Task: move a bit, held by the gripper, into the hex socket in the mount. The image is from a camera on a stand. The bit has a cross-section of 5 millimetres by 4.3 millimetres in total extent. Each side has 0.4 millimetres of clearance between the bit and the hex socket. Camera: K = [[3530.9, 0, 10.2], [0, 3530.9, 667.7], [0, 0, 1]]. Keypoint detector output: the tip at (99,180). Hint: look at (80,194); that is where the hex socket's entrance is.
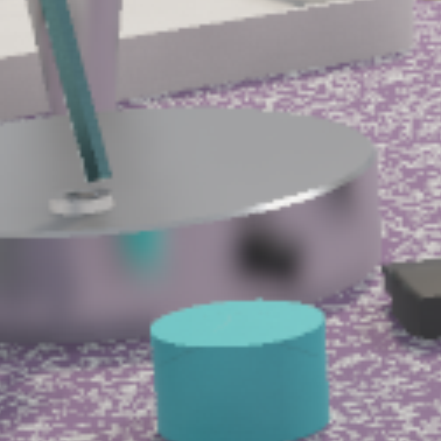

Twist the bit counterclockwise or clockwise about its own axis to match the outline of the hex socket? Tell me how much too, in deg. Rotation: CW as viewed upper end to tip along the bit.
Hard to tell from this view: somewhere between 22° clockwise and 34° counterclockwise. A closer look or another angle would help.
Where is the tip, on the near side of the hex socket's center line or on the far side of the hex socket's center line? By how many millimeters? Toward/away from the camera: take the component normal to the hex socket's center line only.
Unclear from this view: somewhere between 3 mm to the near side and 9 mm to the far side. I'd look again from closer, or from another side.
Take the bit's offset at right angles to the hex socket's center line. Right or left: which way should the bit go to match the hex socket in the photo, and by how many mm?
Left, 3 mm
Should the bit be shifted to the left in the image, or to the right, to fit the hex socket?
It should be shifted to the left.
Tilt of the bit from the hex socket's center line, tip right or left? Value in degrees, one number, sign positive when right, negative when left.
10
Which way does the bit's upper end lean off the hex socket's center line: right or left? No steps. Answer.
left
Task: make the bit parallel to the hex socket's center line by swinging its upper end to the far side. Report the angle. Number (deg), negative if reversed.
-16
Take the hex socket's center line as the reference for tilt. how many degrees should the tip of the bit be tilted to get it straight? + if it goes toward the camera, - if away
-16°
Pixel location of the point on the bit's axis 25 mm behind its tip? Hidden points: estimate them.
(62,39)
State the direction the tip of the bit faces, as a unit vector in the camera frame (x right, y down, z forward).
[0.26, 0.96, 0.07]
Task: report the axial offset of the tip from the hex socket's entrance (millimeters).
2 mm
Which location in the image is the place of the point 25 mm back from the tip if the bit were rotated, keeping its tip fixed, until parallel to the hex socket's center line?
(88,36)
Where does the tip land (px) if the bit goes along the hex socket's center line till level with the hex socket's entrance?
(100,189)
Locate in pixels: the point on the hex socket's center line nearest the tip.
(80,185)
